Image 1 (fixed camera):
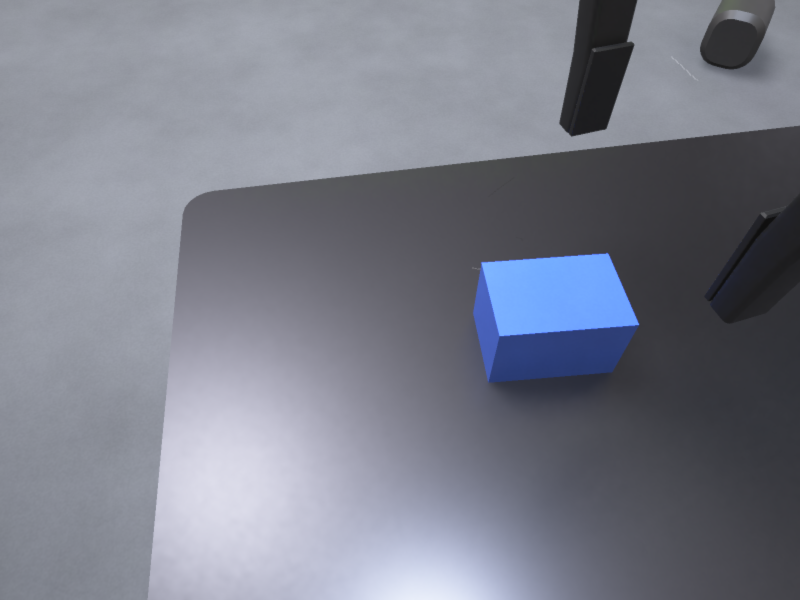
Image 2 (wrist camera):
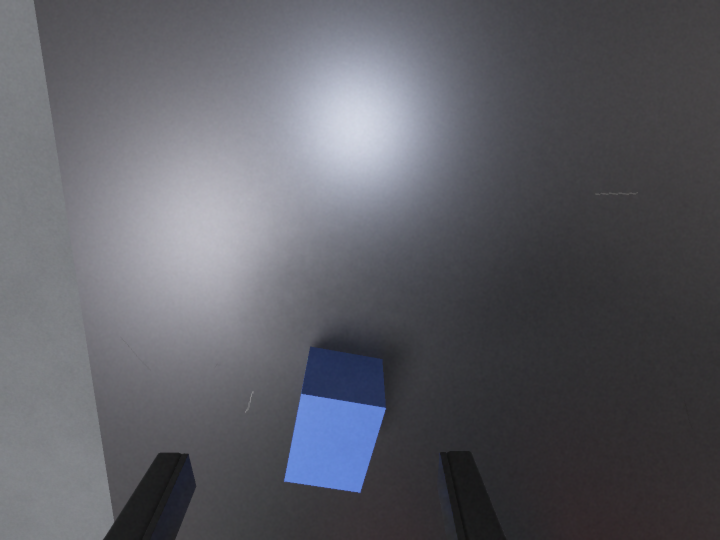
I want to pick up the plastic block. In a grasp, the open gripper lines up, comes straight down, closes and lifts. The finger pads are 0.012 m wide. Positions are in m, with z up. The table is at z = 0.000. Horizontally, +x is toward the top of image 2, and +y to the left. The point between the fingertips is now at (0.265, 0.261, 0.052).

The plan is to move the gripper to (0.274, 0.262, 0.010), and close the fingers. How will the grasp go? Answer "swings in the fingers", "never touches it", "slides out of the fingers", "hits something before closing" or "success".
never touches it

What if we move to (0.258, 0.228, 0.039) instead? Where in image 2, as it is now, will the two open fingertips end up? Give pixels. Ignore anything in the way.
(327, 447) and (542, 446)

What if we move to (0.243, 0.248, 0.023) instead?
(273, 443) and (457, 442)

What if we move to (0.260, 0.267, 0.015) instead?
(216, 386) and (401, 385)

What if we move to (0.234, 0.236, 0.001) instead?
(314, 417) and (474, 416)

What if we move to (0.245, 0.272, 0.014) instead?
(207, 419) and (383, 418)

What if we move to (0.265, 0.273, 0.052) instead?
(146, 469) and (391, 467)
